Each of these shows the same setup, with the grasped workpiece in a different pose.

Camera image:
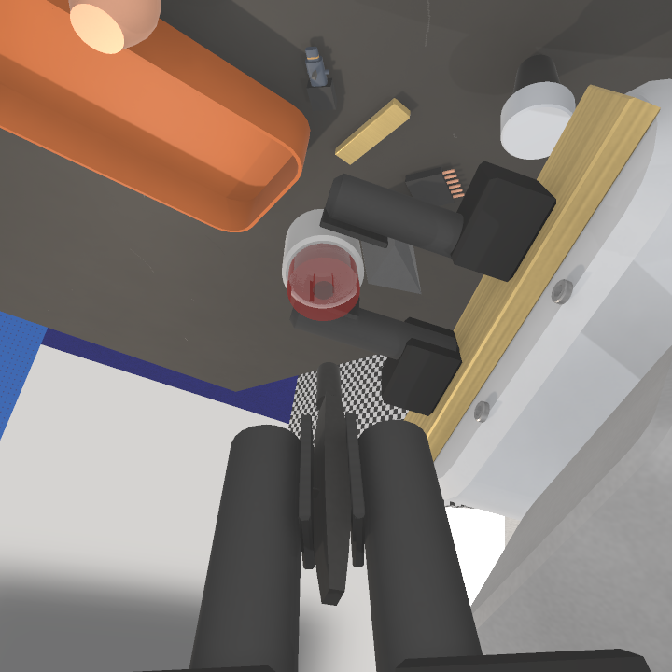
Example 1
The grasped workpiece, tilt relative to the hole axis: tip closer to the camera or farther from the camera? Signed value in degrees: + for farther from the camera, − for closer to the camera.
+3
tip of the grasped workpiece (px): (328, 371)
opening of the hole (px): (323, 290)
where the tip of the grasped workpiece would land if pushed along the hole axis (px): (325, 294)

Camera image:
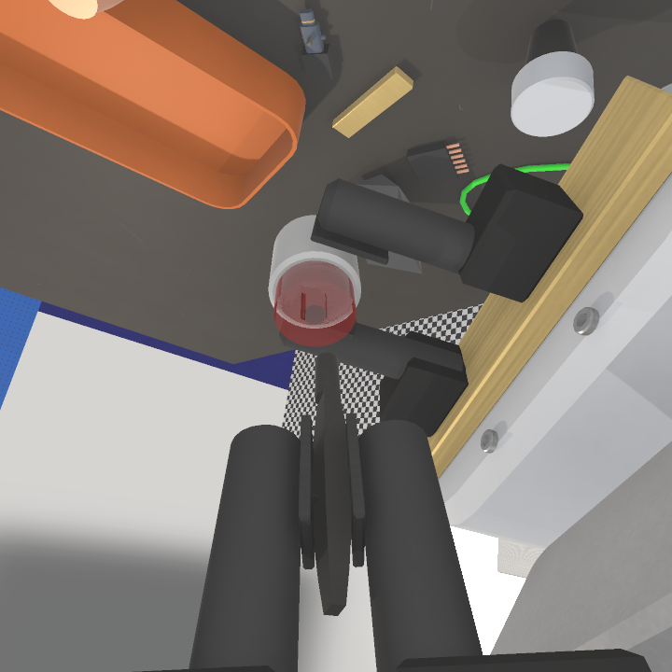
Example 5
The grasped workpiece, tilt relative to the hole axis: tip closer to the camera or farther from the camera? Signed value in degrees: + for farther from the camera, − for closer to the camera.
0
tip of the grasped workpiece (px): (326, 360)
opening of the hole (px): (315, 315)
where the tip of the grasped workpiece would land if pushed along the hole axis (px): (325, 315)

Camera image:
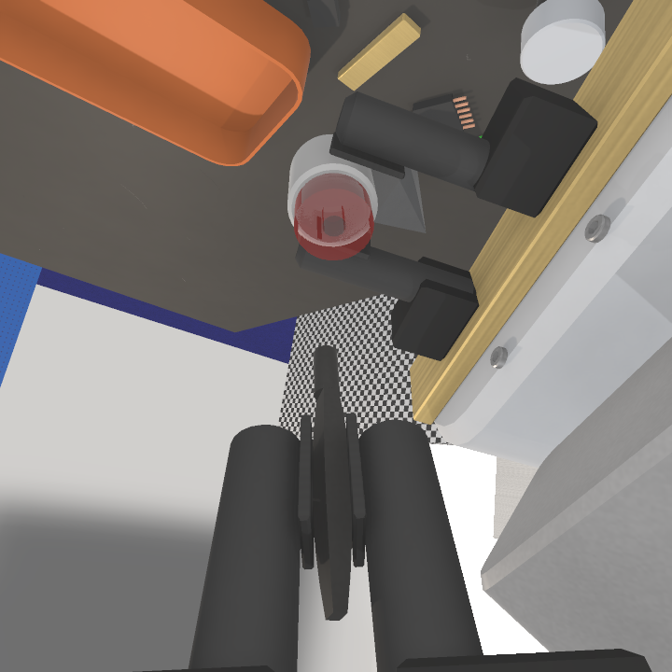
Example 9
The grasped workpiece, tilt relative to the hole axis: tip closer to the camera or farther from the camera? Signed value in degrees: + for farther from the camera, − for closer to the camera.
-3
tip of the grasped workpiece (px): (325, 353)
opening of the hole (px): (334, 226)
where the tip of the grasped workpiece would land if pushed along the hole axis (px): (322, 264)

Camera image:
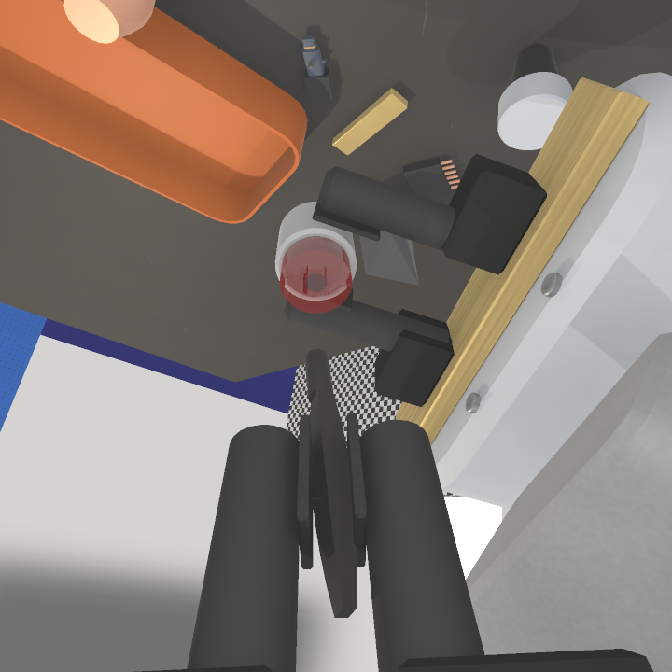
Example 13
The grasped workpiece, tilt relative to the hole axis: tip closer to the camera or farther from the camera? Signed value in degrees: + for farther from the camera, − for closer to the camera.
-6
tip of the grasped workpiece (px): (316, 356)
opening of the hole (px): (316, 283)
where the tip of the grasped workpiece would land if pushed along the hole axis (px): (315, 275)
